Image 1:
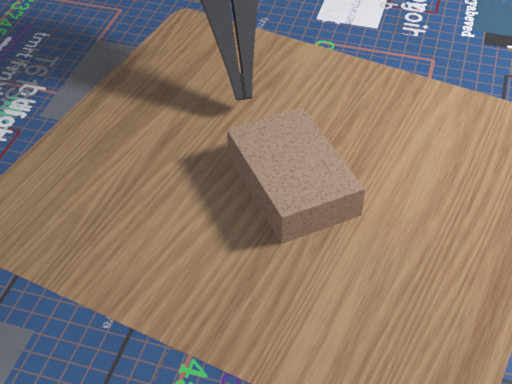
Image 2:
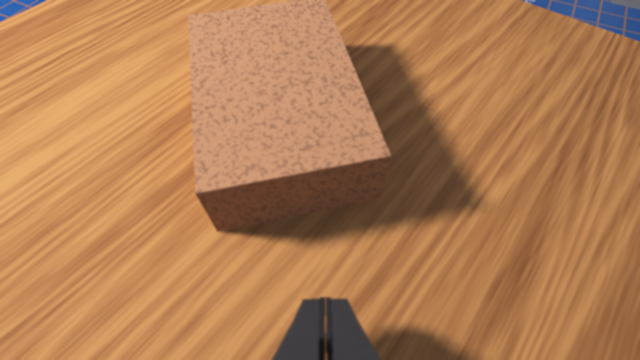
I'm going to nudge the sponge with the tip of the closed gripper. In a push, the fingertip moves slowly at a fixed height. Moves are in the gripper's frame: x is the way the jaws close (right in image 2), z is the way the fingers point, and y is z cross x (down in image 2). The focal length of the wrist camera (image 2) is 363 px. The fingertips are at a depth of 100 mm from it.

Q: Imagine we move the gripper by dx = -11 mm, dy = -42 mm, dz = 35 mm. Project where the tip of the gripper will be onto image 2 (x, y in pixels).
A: (292, 159)

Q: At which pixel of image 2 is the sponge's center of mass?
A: (277, 99)

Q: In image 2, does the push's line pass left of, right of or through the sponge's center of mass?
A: Through it

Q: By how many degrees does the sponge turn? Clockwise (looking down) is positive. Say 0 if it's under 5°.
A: 0

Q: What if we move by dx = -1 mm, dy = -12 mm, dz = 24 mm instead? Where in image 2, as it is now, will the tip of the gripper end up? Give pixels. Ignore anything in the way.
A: (321, 250)

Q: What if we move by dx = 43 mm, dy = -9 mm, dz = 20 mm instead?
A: (458, 261)
